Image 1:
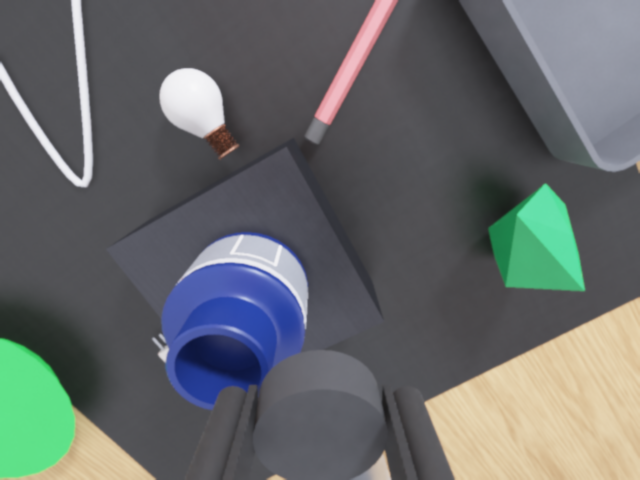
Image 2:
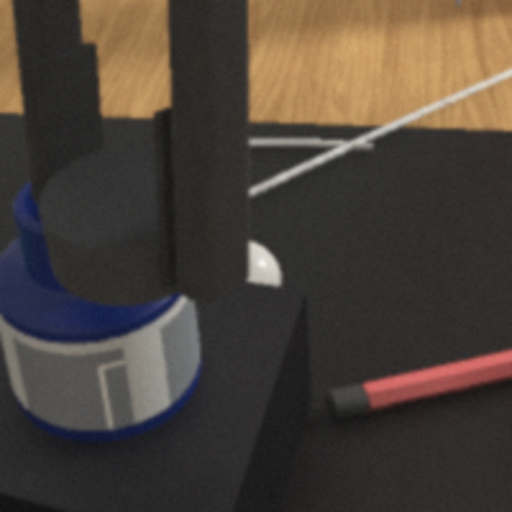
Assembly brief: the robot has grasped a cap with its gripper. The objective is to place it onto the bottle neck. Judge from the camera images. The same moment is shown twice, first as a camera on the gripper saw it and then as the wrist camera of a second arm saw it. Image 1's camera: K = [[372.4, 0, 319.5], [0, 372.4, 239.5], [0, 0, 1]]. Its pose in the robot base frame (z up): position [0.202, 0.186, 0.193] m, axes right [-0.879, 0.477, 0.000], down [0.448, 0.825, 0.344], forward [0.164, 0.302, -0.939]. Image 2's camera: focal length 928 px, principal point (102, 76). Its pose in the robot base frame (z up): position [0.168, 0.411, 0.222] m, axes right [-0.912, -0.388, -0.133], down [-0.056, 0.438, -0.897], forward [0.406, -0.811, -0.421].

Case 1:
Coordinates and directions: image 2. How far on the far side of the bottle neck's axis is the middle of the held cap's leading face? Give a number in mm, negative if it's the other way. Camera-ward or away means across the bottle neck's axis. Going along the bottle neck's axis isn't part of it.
-30.0

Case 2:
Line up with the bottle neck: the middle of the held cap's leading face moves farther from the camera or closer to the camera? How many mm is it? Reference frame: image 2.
30.0 mm farther

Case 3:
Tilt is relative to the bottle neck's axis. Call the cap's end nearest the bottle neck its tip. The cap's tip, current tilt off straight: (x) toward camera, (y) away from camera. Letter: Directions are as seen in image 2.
y

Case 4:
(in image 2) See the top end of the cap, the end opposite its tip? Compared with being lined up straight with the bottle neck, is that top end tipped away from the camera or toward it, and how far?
Toward the camera, 3 degrees.

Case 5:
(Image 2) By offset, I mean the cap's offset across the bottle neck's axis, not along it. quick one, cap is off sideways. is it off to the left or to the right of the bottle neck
to the right
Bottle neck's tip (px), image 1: (218, 371)
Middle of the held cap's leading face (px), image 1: (319, 397)
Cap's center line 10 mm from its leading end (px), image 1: (320, 424)
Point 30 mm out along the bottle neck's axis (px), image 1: (184, 458)
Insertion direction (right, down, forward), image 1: [0.00, -0.34, 0.94]
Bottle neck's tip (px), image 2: (77, 195)
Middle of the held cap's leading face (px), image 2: (133, 248)
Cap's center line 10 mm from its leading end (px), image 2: (127, 212)
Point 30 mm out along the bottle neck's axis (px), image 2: (58, 87)
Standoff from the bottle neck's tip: 2.9 mm
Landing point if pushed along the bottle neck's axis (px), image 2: (135, 259)
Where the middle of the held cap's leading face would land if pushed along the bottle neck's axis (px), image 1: (319, 390)

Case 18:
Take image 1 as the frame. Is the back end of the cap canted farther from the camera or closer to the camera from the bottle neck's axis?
Farther

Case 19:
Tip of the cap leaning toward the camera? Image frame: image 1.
Yes
